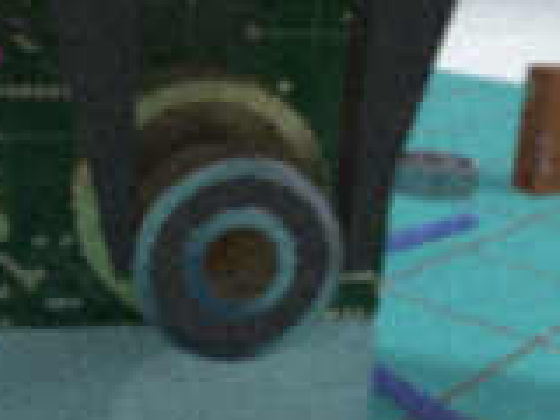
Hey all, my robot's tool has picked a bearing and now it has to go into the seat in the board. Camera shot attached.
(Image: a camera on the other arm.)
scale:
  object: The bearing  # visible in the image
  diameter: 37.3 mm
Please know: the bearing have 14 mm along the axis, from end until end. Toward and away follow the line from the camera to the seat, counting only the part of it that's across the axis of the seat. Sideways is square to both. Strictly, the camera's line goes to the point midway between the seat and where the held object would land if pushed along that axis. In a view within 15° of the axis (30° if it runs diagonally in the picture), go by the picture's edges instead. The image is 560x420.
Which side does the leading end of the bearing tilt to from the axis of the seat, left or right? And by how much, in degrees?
1° left

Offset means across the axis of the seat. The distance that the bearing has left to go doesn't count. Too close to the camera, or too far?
Too far.

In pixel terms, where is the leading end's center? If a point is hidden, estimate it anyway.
(224, 238)

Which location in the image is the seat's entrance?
(205, 205)

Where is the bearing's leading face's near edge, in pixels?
(175, 154)

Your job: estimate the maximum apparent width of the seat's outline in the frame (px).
209

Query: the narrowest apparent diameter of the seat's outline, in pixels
195

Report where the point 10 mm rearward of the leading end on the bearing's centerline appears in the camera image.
(236, 257)

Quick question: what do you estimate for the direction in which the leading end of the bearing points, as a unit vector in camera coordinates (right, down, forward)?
[-0.21, -0.30, 0.93]

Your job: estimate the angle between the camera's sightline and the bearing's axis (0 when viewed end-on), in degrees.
23

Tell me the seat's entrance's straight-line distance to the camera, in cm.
18.5 cm

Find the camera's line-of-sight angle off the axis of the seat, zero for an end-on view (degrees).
20

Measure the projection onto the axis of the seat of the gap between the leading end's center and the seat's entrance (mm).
0.5

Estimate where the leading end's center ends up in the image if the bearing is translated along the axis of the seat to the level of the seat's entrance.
(223, 237)
